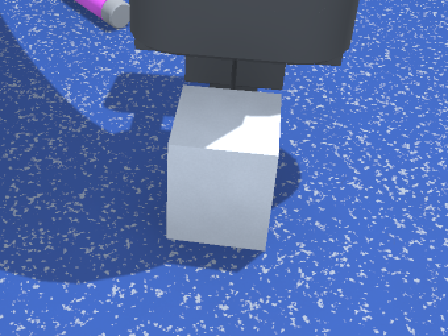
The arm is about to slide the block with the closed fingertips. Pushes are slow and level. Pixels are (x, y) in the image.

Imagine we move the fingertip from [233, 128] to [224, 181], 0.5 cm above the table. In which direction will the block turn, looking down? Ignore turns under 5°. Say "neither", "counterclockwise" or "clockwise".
neither
